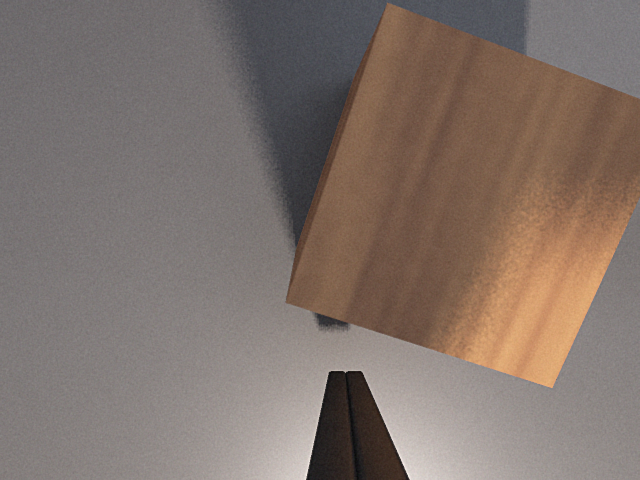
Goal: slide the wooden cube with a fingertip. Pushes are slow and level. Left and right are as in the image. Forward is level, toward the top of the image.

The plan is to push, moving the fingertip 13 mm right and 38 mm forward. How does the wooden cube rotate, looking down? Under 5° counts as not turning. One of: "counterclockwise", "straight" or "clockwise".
straight

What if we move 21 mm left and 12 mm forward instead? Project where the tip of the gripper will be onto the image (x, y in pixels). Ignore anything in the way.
(273, 345)

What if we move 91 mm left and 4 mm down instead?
(41, 380)

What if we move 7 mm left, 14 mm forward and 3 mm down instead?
(319, 333)
